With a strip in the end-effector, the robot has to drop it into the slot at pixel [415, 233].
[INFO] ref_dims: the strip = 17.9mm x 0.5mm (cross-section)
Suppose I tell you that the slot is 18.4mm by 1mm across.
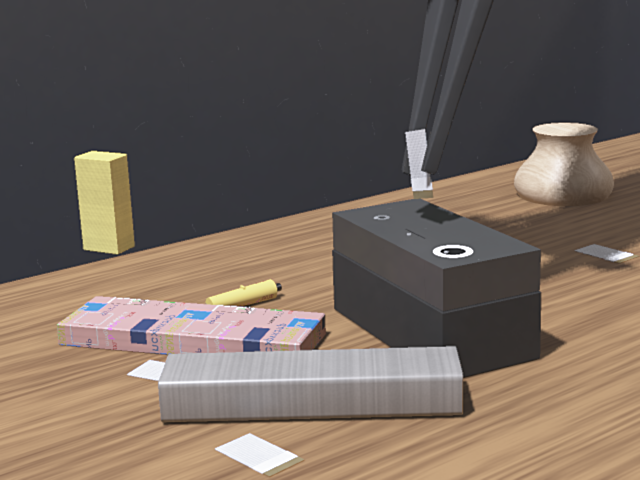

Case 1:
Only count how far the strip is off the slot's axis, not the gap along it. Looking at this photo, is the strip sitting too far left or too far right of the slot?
It's sitting too far right.

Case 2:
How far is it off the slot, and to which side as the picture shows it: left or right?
3.9 mm to the right

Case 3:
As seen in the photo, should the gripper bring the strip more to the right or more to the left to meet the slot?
It should bring it more to the left.

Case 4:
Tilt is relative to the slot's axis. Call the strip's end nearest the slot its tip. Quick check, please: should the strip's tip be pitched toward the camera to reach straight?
No

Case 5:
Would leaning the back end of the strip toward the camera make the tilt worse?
No

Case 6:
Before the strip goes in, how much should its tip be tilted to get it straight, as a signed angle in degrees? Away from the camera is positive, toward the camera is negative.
+13°

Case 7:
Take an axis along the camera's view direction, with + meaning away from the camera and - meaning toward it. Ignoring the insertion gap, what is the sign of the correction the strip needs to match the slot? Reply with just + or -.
-

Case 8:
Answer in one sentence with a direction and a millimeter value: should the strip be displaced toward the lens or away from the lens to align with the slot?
It should be displaced 16.6 mm toward the lens.

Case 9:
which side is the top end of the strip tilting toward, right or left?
left

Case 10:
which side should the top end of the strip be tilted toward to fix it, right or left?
right
